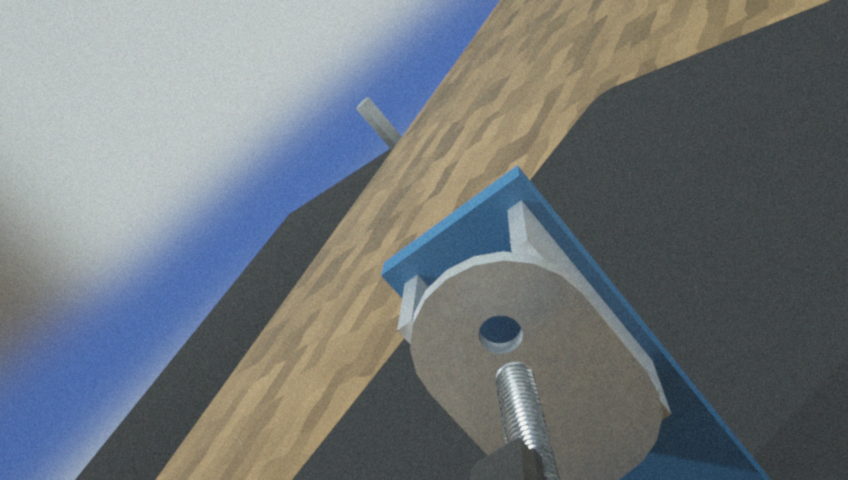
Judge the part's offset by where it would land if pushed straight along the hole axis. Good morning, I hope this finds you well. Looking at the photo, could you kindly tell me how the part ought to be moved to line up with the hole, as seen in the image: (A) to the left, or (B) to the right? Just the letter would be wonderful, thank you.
A
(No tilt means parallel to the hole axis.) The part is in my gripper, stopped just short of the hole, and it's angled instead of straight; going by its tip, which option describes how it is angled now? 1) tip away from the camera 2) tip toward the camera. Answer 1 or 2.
2
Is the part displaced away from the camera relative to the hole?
Yes
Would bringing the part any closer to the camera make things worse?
No
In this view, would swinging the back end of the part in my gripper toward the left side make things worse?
No
